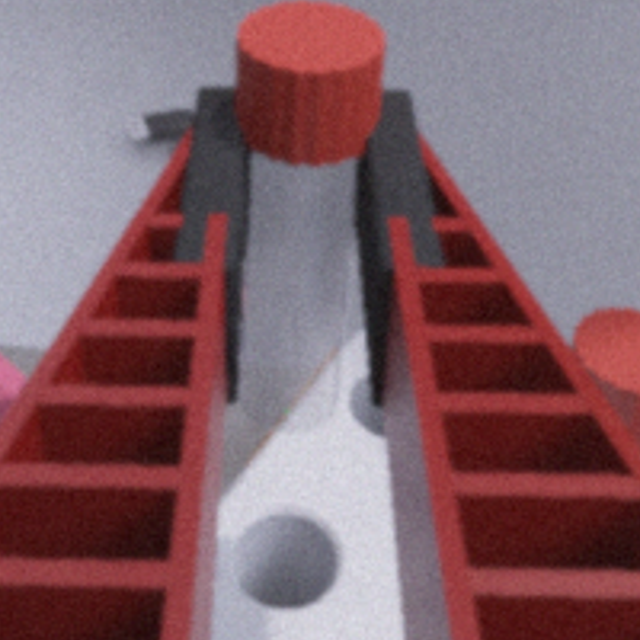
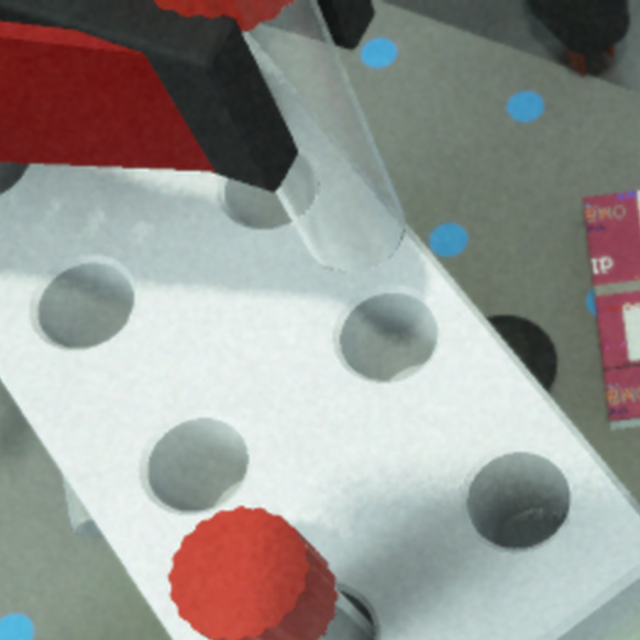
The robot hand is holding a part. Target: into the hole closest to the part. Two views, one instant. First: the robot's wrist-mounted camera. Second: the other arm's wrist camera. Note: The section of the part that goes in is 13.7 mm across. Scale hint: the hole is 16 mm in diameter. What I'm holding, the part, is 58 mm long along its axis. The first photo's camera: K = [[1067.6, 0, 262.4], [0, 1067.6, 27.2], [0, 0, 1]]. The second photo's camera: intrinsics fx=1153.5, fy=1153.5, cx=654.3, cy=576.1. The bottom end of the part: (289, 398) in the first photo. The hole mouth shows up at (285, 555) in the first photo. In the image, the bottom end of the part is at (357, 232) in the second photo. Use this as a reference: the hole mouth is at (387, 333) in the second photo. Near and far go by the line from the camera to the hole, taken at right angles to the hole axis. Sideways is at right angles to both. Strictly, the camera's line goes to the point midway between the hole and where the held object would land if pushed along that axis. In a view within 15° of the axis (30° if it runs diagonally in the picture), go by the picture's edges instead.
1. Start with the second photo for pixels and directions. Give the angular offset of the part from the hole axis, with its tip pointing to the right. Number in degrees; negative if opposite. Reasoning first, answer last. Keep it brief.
Tip at (357, 232)
30 mm back along its center line: (281, 78)
If it were straight, that would be at (283, 75)
The difference has a component of 2.9 px to the left
At about 9.04 px/mm, that's 2.9 / 9.04 = 0.3 mm
Its rear end leans asin(0.3 / 30) = 1° that way, so its tip points to the right
Final answer: 1
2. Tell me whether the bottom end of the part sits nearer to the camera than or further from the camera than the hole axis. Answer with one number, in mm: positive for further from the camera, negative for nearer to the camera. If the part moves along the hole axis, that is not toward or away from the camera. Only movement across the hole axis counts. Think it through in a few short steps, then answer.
The second photo: tip at (357, 232), hole at (387, 333)
The first photo: tip at (289, 398), hole at (285, 555)
Let g be the gap along the axis, d the offset away from the second photo's camera, and s the offset to the right in the second photo
s ≈ 2.4 mm
In the second photo it looks 13.7 mm out along the axis: 0.54 g + 0.84 d - 0.01 s = 13.7
In the first photo it looks 19.8 mm out along the axis: 0.58 g - 0.61 d + 0.54 s = 19.8
Solving: g = 29.3 mm, d = -2.5 mm
Final answer: -2.5
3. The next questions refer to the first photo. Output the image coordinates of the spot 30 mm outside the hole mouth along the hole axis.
(290, 415)
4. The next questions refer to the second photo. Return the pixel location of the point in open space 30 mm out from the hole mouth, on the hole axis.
(332, 222)
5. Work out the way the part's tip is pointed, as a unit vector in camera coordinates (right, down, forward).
[0.03, 0.29, 0.96]
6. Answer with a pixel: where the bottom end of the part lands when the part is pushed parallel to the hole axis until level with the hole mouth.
(407, 339)
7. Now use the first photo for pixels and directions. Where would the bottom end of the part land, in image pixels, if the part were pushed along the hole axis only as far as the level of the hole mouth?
(284, 535)
